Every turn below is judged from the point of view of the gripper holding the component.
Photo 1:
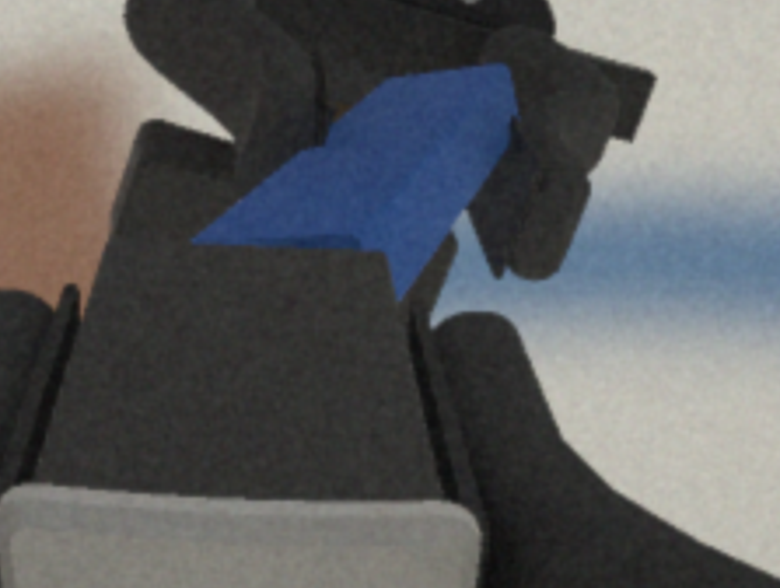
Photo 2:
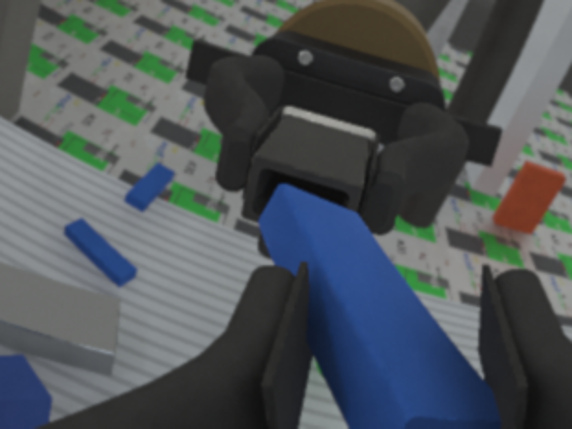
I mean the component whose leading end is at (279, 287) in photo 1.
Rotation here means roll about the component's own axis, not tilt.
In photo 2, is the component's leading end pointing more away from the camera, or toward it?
Away

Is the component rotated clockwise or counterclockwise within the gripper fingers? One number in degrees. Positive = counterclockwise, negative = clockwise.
-32.7

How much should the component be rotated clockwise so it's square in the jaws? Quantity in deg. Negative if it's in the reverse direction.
-32.7
